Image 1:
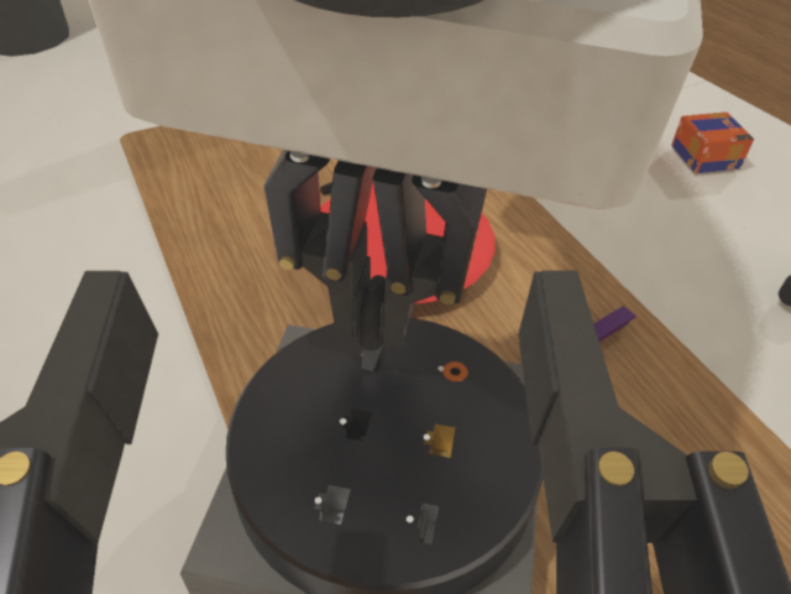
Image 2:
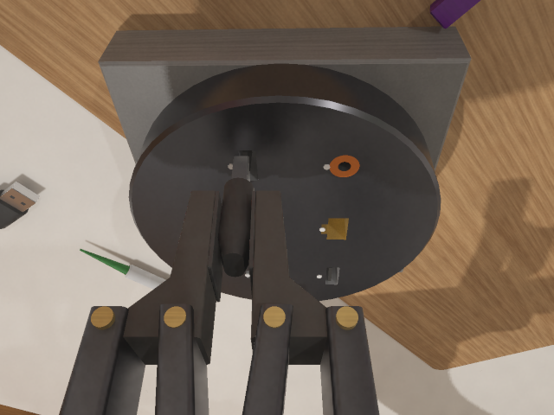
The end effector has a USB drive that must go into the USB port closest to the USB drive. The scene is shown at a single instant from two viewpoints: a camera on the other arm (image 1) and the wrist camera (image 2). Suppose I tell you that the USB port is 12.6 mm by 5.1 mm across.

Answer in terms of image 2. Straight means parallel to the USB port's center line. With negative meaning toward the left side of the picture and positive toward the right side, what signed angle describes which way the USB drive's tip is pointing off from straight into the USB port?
-1.7°
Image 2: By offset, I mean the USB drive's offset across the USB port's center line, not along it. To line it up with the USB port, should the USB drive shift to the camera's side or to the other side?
the camera's side
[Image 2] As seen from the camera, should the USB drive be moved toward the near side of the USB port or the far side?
near
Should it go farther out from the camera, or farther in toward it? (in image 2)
Farther in toward the camera, 1.8 mm.
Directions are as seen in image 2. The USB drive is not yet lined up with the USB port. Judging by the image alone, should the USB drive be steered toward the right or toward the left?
Toward the right
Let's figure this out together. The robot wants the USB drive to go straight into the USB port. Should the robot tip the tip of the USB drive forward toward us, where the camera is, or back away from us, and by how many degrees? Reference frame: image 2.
Forward toward us, 4.1 degrees.
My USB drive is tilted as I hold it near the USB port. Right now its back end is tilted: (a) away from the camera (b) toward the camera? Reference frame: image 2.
b
